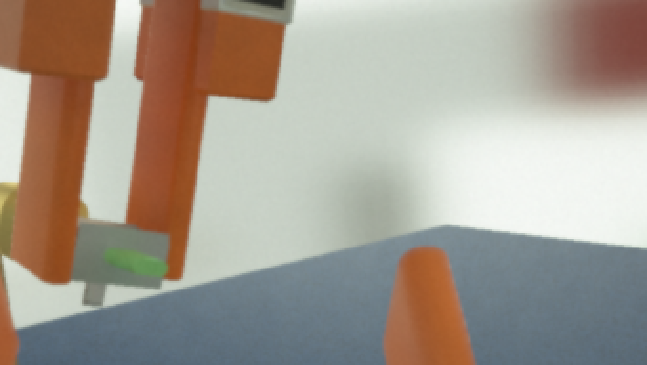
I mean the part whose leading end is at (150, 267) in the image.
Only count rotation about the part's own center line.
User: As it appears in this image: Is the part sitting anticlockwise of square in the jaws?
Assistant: No
